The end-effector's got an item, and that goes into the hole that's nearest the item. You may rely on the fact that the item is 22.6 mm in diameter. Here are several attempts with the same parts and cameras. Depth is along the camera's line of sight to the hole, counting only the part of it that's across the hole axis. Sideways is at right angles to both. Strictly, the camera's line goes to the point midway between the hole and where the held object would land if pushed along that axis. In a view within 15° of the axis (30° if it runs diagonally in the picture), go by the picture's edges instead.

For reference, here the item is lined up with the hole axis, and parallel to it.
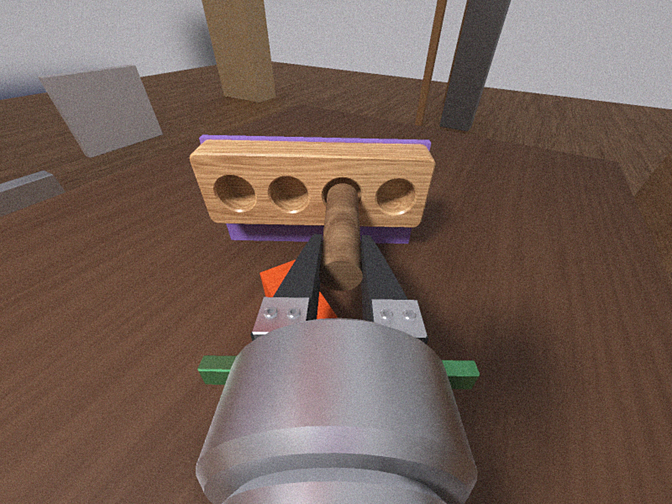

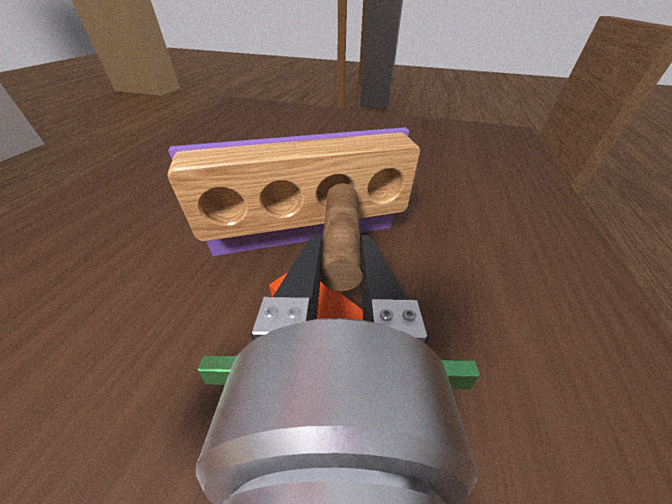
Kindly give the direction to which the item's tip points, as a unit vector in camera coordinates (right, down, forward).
[0.01, -0.66, 0.75]

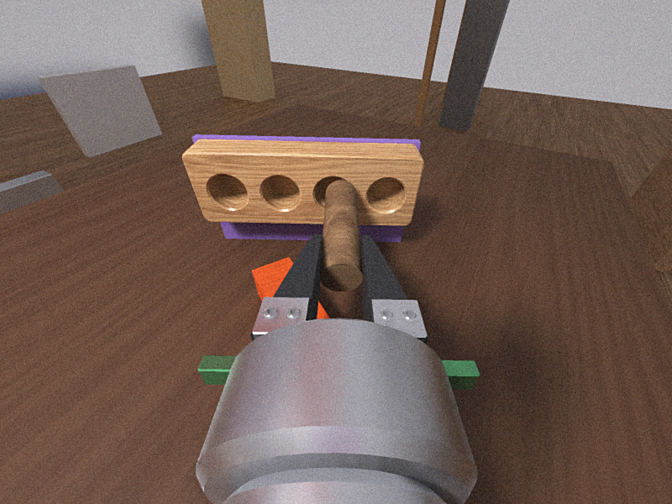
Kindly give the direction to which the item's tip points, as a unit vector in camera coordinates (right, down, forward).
[0.00, -0.70, 0.71]

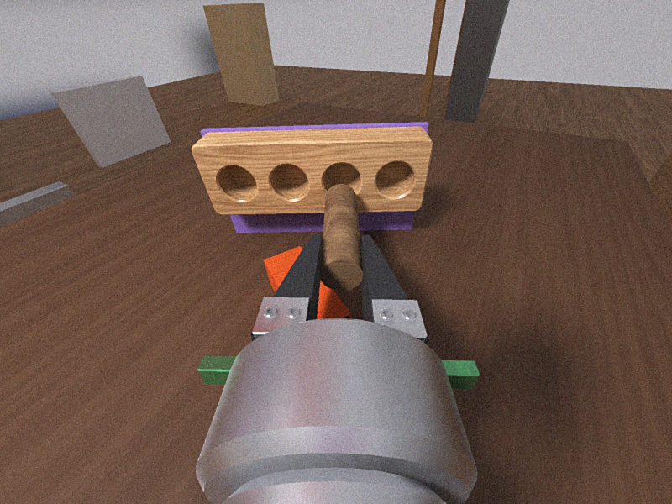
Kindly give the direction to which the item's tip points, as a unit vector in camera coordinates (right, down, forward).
[-0.01, -0.66, 0.75]
